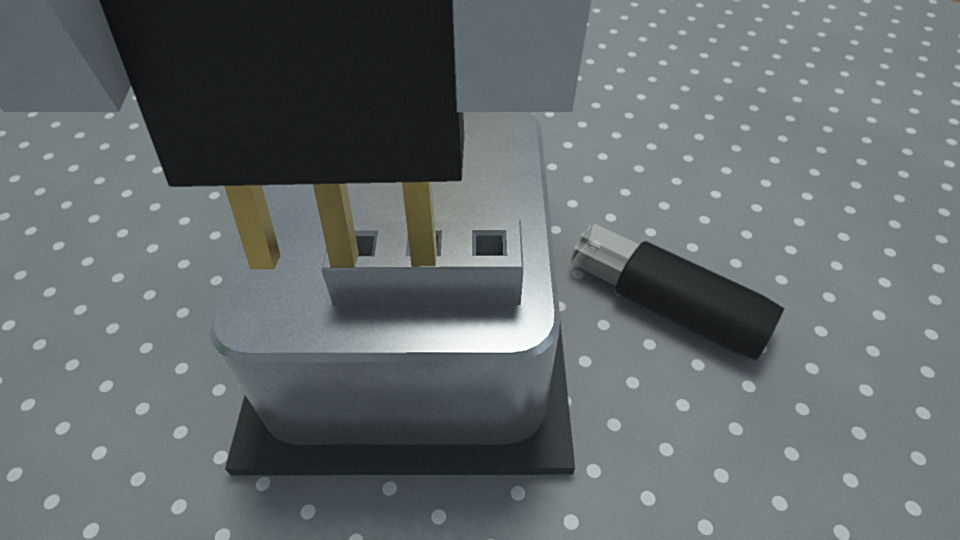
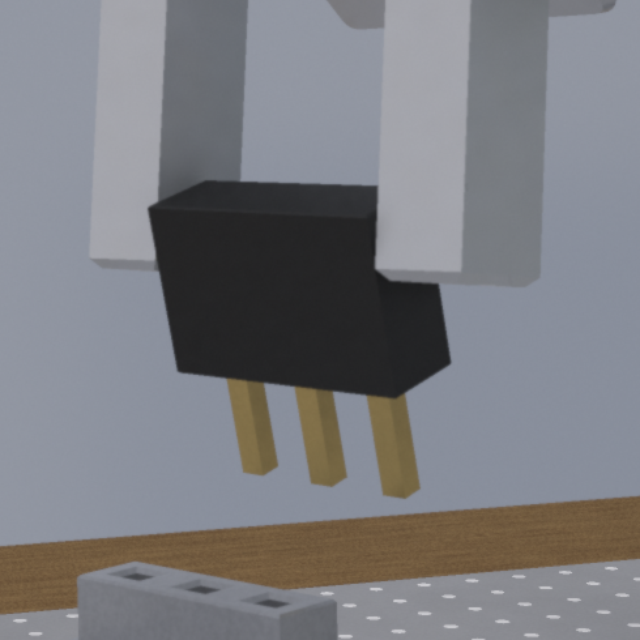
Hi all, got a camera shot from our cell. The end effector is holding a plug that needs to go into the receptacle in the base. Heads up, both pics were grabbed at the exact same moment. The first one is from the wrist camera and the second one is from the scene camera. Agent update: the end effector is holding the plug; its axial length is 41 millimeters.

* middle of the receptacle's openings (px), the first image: (424, 243)
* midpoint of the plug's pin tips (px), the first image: (344, 260)
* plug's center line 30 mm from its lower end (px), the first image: (305, 59)
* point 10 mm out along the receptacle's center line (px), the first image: (419, 204)
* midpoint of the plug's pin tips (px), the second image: (329, 480)
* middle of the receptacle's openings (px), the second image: (202, 586)
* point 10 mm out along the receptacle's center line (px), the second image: (201, 513)
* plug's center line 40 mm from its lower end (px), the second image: (282, 204)
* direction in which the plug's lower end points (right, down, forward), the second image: [0.19, 0.96, 0.19]
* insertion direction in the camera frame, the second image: [0.02, 1.00, 0.01]
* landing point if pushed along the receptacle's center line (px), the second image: (331, 577)
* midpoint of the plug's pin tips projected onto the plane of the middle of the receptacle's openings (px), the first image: (359, 312)

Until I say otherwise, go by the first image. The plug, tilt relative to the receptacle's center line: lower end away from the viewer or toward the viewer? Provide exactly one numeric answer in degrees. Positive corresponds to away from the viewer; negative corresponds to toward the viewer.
-14

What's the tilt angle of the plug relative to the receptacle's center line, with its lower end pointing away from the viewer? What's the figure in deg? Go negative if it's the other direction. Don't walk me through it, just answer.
-14

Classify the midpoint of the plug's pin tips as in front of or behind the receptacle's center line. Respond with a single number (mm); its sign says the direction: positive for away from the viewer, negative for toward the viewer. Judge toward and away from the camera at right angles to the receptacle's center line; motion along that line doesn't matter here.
-12.9

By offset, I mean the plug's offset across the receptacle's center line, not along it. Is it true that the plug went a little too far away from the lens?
No

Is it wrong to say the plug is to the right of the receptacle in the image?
Yes

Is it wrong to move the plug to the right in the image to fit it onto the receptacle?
No

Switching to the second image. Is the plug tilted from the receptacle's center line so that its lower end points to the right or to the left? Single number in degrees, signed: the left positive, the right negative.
-8

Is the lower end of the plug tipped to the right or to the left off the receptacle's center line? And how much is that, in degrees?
right, 8°

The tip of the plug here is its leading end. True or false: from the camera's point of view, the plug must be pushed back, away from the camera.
False

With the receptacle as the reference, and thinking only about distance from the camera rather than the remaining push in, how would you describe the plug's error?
Further from the camera than the target
